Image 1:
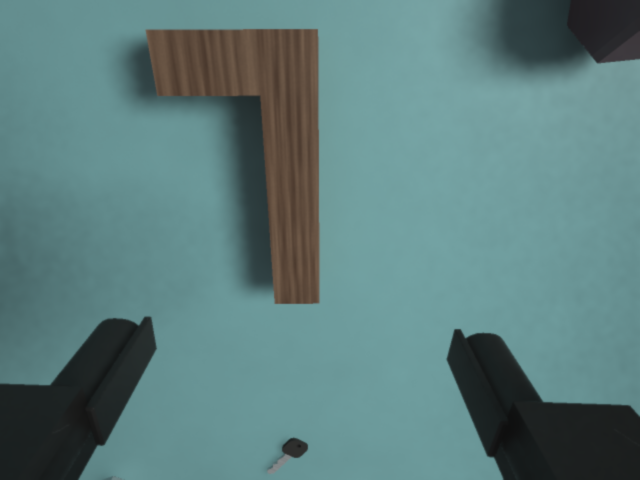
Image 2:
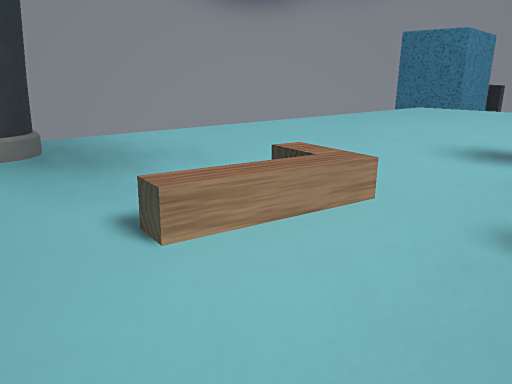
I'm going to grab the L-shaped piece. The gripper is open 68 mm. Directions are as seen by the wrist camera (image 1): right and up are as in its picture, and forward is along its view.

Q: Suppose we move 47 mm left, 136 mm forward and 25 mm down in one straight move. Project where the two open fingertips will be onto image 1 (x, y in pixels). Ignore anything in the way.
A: (174, 318) and (290, 323)

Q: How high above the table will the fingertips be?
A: 30 mm

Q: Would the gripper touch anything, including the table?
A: No.
